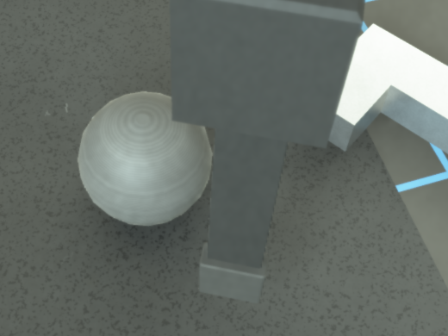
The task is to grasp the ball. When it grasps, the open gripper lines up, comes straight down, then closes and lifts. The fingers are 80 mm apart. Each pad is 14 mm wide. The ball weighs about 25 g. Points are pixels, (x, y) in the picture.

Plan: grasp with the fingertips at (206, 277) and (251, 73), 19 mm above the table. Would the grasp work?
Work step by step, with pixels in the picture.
Way in: clear.
The fingers overlap it by 10 mm from their tips.
They only catch its edge, so the first finger pushes it aside.
Answer: No
